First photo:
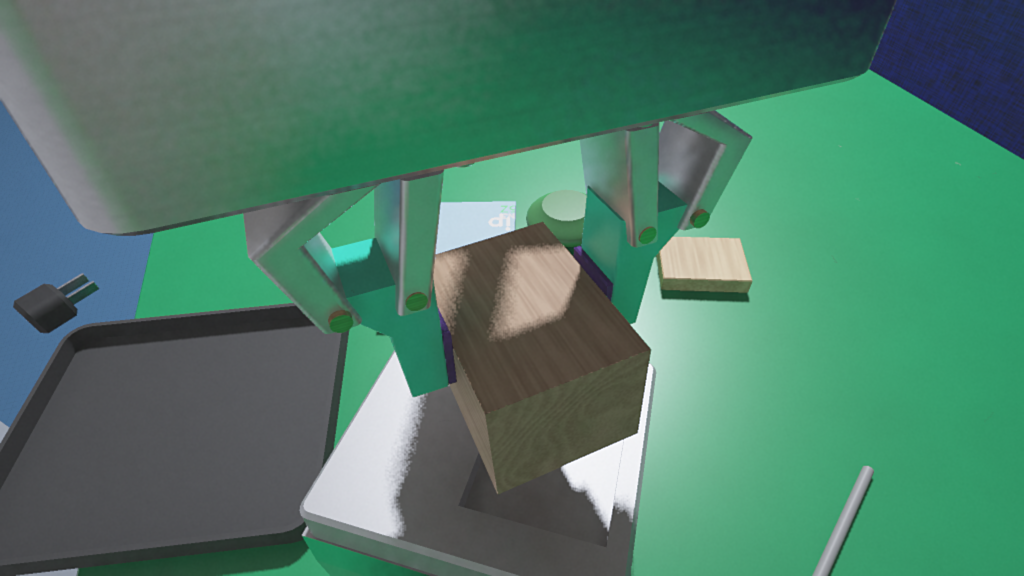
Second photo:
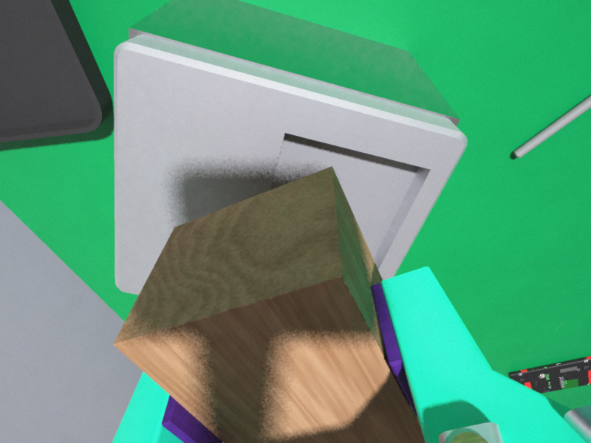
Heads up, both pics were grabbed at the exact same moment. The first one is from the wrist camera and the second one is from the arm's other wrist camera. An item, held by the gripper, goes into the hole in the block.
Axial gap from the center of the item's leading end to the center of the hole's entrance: 24.0 mm
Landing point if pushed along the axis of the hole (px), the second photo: (298, 229)
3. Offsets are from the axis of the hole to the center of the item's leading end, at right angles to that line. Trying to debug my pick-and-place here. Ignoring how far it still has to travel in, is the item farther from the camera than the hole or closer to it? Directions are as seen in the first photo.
Farther
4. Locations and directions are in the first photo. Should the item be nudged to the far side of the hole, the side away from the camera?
No
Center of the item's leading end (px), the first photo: (525, 384)
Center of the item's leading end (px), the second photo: (299, 282)
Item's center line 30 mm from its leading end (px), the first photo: (519, 309)
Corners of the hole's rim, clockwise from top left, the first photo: (515, 357), (633, 382), (606, 547), (458, 505)
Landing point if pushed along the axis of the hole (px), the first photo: (525, 432)
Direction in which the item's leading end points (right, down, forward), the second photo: [0.05, -0.57, 0.82]
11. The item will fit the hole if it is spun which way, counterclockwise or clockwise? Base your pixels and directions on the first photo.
clockwise
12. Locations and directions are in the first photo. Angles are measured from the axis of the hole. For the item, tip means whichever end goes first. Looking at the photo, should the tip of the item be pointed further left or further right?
It should be pointed further left.
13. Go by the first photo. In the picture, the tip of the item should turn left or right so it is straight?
left
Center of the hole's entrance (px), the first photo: (554, 438)
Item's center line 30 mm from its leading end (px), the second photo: (295, 391)
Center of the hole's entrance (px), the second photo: (327, 234)
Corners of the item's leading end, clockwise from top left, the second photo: (174, 226), (332, 165), (404, 329), (278, 360)
